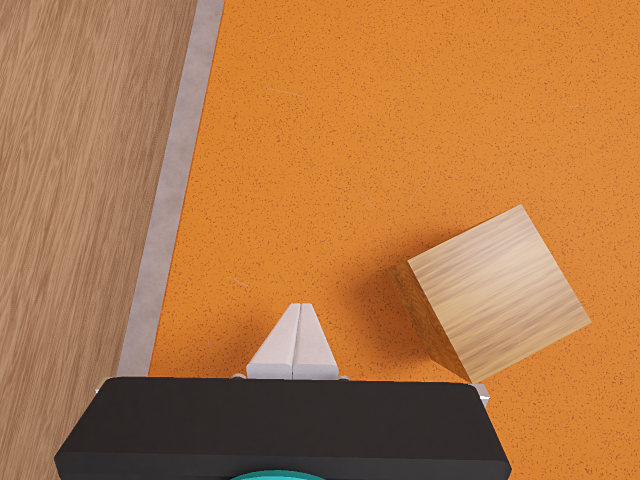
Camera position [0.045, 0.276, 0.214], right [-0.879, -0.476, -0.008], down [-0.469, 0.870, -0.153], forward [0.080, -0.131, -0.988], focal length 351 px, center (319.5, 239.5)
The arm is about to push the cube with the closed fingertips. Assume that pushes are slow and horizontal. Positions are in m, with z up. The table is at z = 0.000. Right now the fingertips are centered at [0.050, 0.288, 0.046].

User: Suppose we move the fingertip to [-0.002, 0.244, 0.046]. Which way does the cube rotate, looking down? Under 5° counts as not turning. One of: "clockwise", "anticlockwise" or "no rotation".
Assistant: clockwise

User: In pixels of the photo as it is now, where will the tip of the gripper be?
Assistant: [440, 283]

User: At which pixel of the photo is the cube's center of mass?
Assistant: [470, 291]

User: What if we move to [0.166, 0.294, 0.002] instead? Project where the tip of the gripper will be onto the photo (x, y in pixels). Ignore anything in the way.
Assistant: [136, 225]

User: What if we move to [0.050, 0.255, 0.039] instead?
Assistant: [334, 253]

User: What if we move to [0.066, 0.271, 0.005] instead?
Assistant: [295, 270]

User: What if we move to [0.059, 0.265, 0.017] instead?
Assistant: [310, 265]
